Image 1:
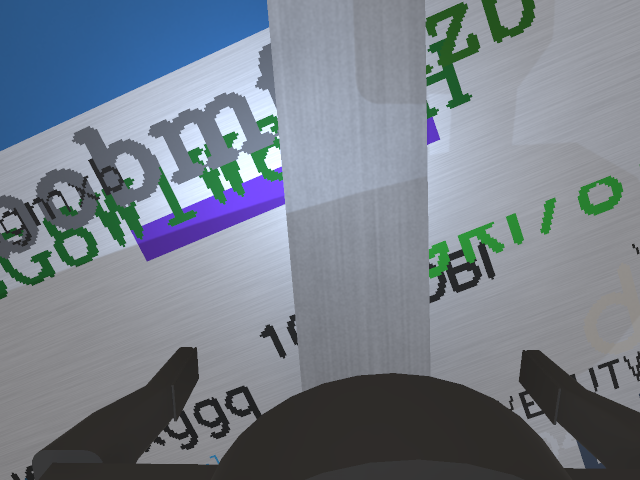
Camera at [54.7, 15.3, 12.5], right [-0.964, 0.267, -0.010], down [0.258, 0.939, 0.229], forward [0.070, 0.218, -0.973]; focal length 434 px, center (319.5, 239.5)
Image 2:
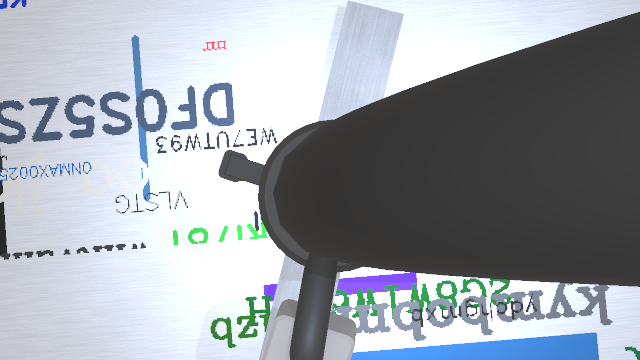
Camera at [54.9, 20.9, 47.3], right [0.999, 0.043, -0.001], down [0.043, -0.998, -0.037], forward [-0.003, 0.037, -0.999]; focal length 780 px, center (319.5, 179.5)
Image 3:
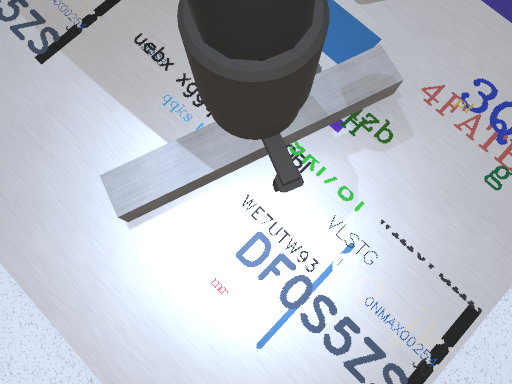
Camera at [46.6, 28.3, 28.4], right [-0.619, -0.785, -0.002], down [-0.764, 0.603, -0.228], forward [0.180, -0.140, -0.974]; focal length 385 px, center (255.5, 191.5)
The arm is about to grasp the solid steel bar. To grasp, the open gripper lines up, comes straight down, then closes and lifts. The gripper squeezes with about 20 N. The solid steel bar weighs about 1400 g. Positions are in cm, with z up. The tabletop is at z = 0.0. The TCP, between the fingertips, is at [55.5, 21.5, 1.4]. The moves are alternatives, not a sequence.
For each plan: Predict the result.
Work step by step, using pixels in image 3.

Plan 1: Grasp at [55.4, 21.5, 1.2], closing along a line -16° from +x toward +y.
Open fingertips: [233, 80] and [279, 184]
Their height above the table: 1.2 cm
Way in: clear.
The fingers overlap it by 1.1 cm from their tips.
Width at the pads: 3.4 cm
Once gripped, the pads press on it about 5° from head-on.
Weight: about 1400 g
Center of mass: [256, 132], 0.1 cm horizontally from the middle of where it's gripped
The pads can hold that.
Answer: It's held firmly, and lifts cleanly.

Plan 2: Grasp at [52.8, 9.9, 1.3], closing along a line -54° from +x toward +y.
Open fingertips: [380, 120] and [403, 20]
Their height above the table: 1.3 cm
Way in: clear.
The fingers overlap it by 0.9 cm from their tips.
They meet a corner or a slope.
That's too steep for friction to hold.
Answer: It slips out as the fingers close.
